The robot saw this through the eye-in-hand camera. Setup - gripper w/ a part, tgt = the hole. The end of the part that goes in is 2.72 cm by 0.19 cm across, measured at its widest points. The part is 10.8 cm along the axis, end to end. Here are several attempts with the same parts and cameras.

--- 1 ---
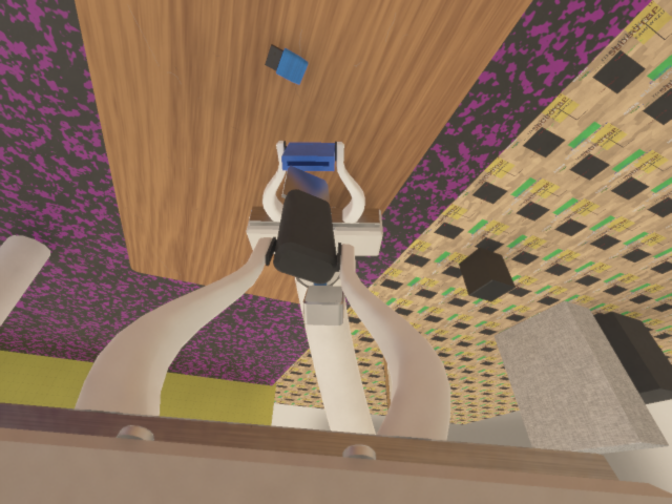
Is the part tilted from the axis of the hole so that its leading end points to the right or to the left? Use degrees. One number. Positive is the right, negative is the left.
-4

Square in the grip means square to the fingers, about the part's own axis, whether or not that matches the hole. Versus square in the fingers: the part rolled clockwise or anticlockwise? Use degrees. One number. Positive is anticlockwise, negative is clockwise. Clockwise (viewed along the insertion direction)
-21

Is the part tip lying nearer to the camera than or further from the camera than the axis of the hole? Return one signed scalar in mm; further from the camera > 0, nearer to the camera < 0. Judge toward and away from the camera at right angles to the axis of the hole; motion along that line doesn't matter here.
4.4

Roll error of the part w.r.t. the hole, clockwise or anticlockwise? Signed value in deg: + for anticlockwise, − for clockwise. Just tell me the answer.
-24

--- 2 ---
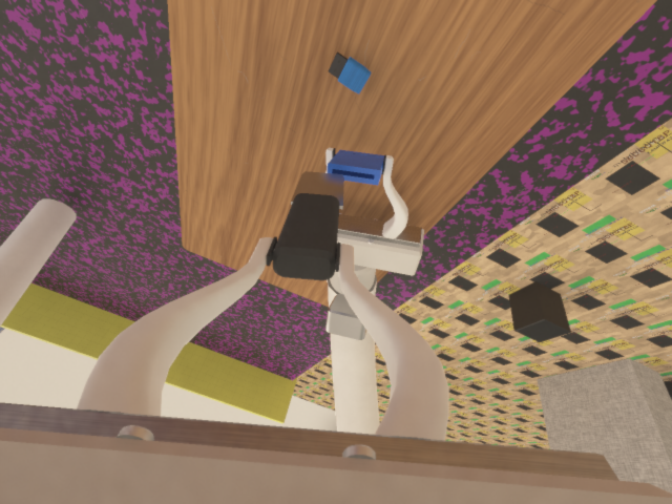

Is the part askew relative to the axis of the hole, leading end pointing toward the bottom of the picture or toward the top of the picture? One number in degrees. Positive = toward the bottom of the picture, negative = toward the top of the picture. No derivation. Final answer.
-1

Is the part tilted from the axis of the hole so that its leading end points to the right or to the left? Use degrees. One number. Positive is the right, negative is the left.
-10

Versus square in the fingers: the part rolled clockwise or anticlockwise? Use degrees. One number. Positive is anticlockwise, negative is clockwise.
0

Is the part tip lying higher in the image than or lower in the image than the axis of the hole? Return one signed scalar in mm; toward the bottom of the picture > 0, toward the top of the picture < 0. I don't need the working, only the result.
-0.5

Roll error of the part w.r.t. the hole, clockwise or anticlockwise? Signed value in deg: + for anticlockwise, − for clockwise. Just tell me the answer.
0

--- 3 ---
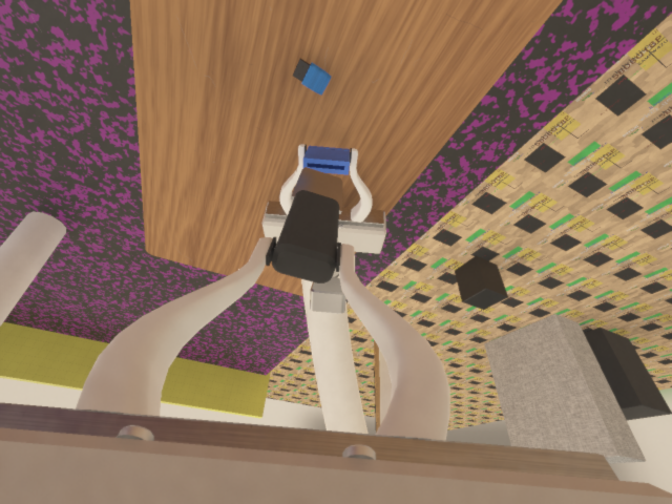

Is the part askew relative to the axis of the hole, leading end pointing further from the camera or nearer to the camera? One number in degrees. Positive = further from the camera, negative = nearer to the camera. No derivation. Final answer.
0

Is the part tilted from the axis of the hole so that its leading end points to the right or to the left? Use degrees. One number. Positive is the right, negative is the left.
0

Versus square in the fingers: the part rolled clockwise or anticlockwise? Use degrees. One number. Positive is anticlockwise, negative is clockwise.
-13

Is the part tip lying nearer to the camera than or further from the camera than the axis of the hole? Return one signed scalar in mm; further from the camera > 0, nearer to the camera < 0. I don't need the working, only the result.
-5.4

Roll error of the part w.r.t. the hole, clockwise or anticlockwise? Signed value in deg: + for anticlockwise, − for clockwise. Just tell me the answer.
-13

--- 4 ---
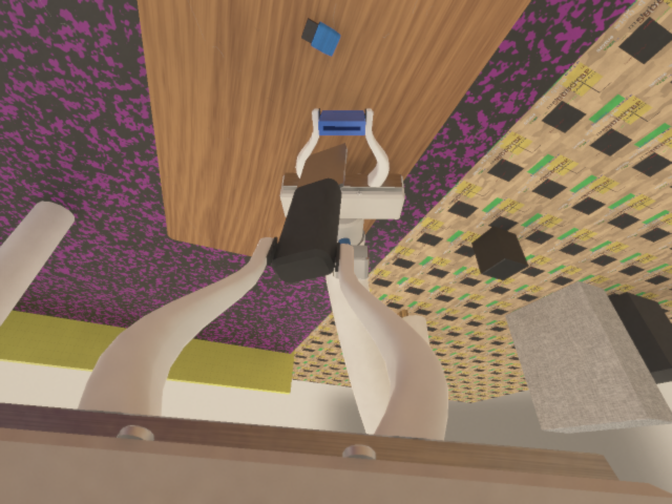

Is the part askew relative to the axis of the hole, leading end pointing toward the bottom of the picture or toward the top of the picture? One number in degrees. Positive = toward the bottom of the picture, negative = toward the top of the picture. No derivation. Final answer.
-6

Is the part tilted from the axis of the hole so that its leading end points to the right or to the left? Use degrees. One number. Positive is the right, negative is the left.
2

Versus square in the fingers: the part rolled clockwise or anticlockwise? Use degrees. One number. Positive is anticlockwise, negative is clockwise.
25

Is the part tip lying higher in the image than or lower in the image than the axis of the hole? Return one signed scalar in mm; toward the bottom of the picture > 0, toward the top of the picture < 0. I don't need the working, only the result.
1.5

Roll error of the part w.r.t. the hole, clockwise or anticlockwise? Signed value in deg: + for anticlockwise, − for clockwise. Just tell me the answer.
20

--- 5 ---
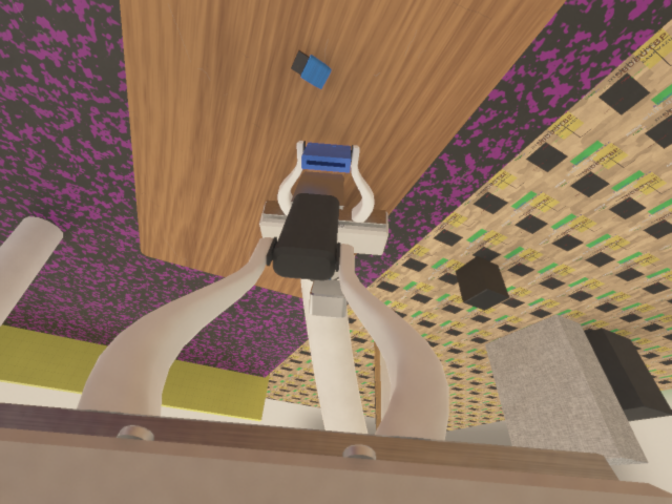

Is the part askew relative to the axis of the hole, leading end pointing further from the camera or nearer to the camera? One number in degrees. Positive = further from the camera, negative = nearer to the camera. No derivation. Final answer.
0

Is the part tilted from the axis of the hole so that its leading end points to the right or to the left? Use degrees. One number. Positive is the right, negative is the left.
0

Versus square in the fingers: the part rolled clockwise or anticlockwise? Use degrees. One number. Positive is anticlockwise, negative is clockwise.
0

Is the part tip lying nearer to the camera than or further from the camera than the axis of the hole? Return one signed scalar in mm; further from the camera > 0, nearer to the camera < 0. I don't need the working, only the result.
0.0

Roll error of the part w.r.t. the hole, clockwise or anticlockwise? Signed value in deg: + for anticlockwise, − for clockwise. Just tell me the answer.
0

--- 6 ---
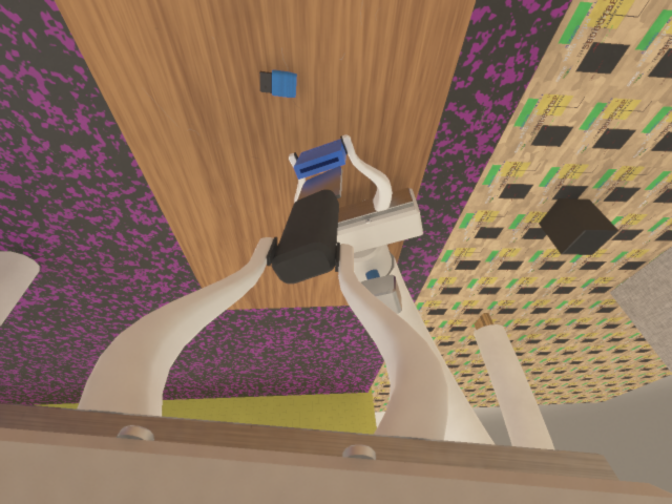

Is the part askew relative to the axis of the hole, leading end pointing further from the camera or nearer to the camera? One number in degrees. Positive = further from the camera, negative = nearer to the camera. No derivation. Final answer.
0

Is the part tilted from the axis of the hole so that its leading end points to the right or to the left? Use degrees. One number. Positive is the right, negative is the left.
-1

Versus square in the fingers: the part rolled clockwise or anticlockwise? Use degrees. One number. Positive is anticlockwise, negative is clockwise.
28

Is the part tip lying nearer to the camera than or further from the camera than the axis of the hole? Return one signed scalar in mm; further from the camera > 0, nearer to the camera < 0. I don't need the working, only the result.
0.5

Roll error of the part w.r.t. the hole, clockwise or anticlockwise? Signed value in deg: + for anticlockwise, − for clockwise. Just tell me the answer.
5

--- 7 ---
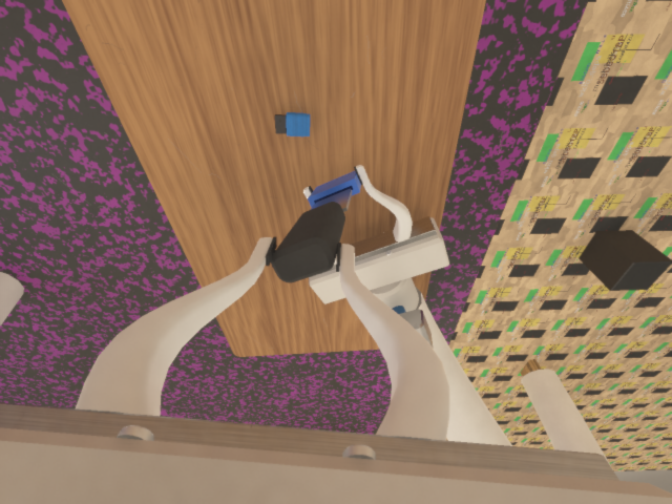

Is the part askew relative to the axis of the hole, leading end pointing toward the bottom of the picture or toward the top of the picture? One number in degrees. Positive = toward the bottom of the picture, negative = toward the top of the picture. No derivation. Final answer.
0

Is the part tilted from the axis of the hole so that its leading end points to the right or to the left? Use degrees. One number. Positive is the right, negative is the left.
0

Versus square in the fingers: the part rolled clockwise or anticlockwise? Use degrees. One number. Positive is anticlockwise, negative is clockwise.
28

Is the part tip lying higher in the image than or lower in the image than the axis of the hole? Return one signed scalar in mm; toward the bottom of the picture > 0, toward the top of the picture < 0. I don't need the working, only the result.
0.3

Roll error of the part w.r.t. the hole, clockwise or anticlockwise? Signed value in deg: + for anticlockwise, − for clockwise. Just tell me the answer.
0

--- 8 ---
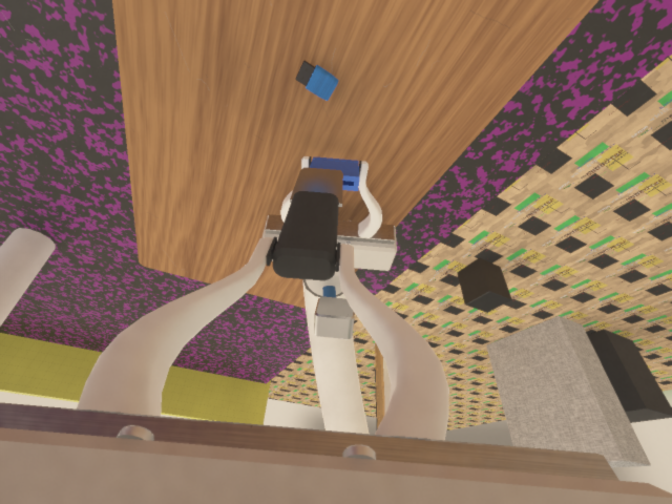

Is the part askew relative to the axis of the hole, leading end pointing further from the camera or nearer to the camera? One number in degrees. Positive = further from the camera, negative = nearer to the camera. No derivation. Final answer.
-1

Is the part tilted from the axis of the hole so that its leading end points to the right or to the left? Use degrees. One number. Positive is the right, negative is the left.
-1

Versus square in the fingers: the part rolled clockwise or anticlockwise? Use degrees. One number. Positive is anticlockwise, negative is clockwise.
0

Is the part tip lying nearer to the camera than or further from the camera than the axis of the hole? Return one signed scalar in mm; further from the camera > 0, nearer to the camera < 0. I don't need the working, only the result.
-7.9

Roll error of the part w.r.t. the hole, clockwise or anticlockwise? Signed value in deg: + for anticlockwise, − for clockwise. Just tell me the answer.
0
